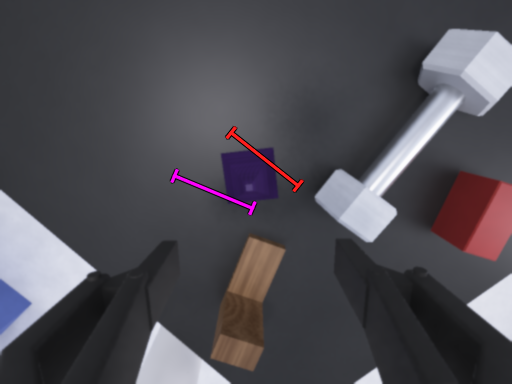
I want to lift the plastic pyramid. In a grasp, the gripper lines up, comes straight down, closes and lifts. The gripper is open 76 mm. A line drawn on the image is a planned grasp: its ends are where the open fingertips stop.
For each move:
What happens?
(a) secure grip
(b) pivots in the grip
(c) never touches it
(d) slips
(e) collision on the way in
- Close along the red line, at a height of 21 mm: d
